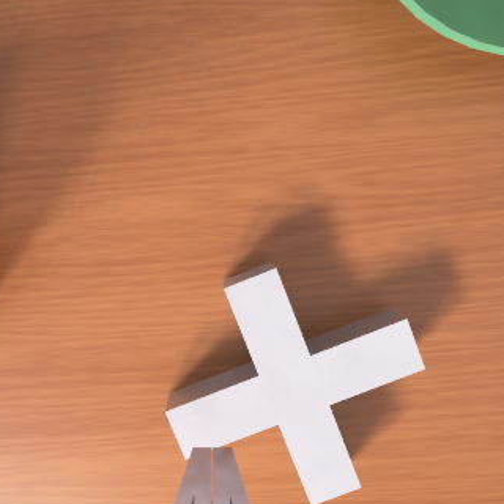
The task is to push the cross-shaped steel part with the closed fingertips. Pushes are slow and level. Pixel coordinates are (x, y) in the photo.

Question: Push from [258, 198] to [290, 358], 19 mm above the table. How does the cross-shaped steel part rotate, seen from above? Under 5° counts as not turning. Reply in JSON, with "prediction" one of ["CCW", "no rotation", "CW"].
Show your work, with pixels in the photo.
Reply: In the photo, it goes mostly down.
The center of mass is at [290, 381]. Projected to the push's height, it's at [291, 385].
The push's line passes through the center of mass.
Pushing down, through the center of mass, slides it with almost no turn.
Answer: {"prediction": "no rotation"}
